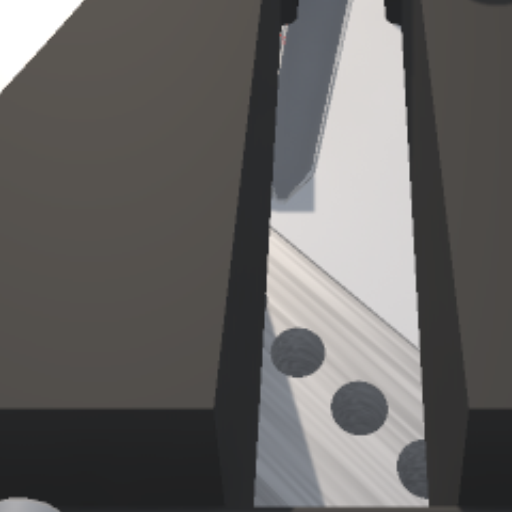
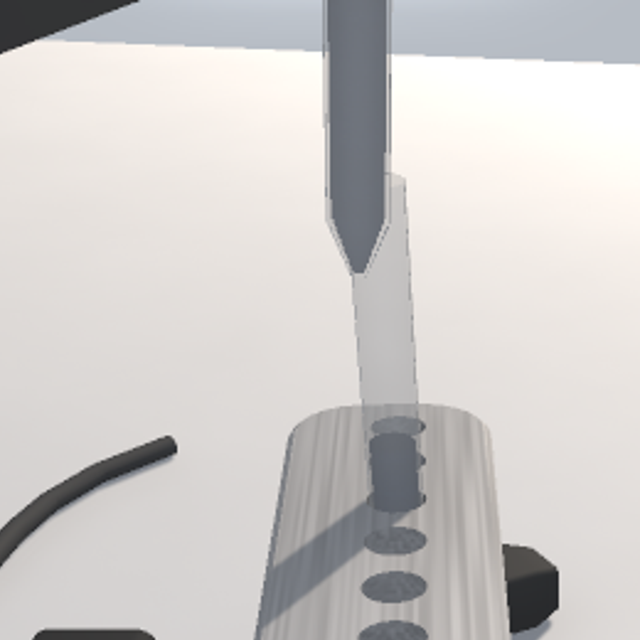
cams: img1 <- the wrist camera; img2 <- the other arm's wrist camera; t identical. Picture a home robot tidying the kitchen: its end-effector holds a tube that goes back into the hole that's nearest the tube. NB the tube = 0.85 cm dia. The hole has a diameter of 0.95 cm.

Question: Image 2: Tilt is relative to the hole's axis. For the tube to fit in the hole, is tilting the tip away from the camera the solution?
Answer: No
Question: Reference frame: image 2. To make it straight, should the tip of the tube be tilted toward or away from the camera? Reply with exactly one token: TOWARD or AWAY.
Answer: TOWARD
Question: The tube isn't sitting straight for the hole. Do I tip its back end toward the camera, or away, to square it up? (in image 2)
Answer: Away
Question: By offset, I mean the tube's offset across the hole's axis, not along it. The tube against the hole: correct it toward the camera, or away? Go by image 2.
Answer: toward the camera
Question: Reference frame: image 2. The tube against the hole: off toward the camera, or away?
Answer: away
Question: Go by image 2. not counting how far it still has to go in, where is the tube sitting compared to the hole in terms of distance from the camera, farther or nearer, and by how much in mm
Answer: farther, 3 mm
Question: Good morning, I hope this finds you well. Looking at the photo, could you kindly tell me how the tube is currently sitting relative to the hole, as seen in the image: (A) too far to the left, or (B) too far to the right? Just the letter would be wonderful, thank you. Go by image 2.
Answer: A
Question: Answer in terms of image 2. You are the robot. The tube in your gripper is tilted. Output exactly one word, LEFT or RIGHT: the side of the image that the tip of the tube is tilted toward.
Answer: LEFT
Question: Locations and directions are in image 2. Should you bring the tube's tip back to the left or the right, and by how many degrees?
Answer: The right, 4°
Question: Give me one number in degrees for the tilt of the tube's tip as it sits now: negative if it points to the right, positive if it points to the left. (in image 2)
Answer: +4°
